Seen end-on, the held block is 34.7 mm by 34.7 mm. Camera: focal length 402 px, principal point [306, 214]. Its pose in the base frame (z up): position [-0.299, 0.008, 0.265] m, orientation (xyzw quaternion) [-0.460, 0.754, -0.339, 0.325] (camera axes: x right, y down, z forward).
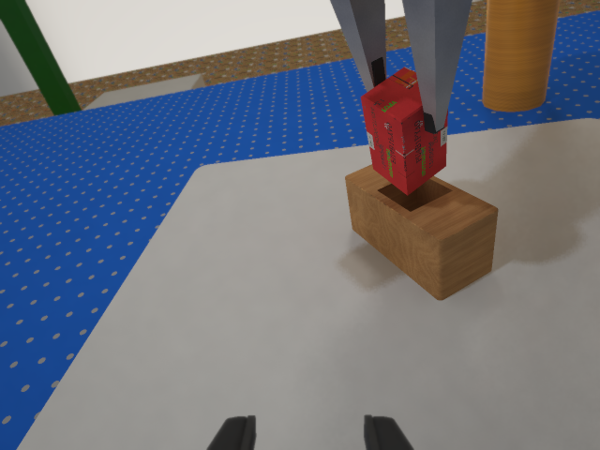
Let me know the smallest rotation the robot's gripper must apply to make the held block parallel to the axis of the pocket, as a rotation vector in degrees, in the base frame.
[11, 15, 0]
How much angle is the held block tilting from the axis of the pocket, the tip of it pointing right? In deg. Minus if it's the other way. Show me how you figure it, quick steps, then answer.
Tip at [408, 168]
50 mm back along its center line: [404, 113]
If it were straight, that would be at [405, 98]
The difference has a component of 1.5 px left
At about 1.69 px/mm, that's 1.5 / 1.69 = 0.9 mm
Its rear end leans asin(0.9 / 50) = 1° that way, so its tip points right
Answer: 1
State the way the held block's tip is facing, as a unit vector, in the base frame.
[0.26, -0.19, -0.95]
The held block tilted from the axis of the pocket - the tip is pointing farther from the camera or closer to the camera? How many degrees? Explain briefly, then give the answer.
If it were straight, the held block would be seen about 60° from end-on
It's seen about 42° from end-on
Its rear end leans 60 - 42 = 18° closer to the camera, so its tip points farther from the camera
Answer: 18° farther
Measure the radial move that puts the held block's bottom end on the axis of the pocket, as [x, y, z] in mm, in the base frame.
[-4.6, -0.4, 0.0]
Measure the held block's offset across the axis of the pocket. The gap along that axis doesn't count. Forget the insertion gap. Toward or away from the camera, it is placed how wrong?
Too far away from the camera
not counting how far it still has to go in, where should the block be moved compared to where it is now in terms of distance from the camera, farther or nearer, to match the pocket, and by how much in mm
nearer, 3.6 mm
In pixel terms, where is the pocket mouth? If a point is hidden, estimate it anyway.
[413, 190]
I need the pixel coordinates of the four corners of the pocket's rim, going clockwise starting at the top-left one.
[376, 190], [416, 171], [452, 190], [410, 211]
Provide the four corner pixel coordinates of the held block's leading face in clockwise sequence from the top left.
[375, 169], [409, 144], [444, 167], [407, 195]
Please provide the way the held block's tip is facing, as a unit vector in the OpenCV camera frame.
[0.25, 0.58, 0.78]
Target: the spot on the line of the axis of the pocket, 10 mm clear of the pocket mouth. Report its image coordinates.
[413, 178]
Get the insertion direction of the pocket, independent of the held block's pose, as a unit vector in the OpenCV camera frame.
[0.18, 0.81, 0.56]
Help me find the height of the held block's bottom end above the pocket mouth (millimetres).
15.9
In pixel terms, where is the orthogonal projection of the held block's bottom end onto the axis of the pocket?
[413, 170]
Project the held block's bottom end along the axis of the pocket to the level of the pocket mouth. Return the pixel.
[409, 187]
